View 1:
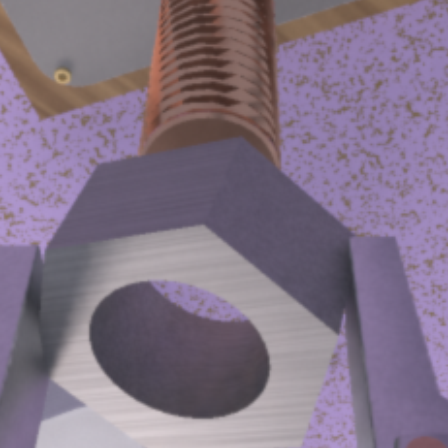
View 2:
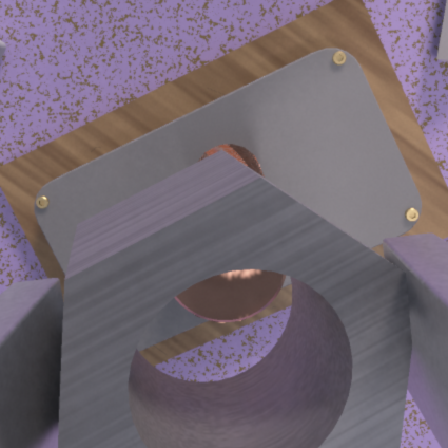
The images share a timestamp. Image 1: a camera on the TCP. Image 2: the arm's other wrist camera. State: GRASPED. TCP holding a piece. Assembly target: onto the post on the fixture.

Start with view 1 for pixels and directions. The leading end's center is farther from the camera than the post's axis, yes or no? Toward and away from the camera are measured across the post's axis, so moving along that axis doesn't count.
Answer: Yes
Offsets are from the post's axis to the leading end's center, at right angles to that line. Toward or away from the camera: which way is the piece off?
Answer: Away from the camera
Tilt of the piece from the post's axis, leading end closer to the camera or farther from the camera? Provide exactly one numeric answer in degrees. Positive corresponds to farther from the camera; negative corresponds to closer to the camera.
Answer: +2
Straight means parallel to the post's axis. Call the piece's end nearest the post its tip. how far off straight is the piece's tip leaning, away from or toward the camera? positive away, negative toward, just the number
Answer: +2°
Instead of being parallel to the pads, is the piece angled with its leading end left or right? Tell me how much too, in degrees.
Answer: Right, 12°
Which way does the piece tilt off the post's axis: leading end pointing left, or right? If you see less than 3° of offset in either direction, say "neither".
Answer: Right
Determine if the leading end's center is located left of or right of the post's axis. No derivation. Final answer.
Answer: Right
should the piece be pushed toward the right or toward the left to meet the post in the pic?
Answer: toward the left
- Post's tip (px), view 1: [209, 173]
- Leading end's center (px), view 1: [215, 258]
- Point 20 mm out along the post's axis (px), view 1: [204, 255]
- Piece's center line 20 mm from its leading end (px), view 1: [179, 351]
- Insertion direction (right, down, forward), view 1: [0.00, -0.64, 0.77]
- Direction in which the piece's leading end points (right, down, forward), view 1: [0.22, -0.58, 0.78]
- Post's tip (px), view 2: [223, 262]
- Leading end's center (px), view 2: [210, 301]
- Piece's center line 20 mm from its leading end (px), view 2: [243, 378]
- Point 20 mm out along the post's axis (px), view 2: [221, 308]
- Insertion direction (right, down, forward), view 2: [0.06, -0.11, 0.99]
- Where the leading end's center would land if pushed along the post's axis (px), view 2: [214, 258]
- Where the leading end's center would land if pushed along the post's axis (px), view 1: [218, 178]
